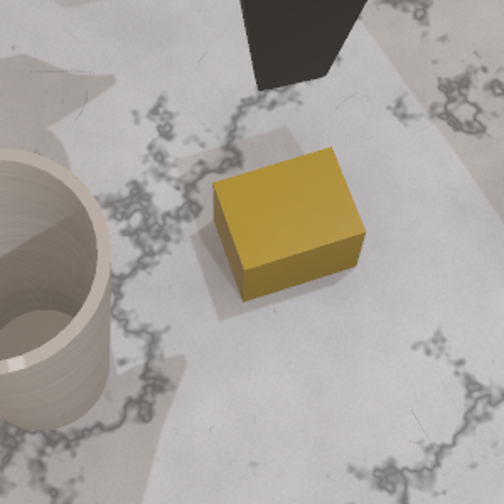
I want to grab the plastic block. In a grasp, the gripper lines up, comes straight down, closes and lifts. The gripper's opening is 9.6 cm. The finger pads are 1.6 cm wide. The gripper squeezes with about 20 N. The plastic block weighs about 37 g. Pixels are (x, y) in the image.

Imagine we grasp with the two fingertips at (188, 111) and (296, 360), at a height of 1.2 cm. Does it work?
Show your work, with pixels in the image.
Way in: clear.
The fingers overlap it by 2.0 cm from their tips.
Width at the pads: 3.2 cm
Once gripped, the pads press on it head-on.
Weight: about 37 g
Center of mass: (286, 225), 1.6 cm horizontally from the middle of where it's gripped
The pads can hold that.
Answer: Yes
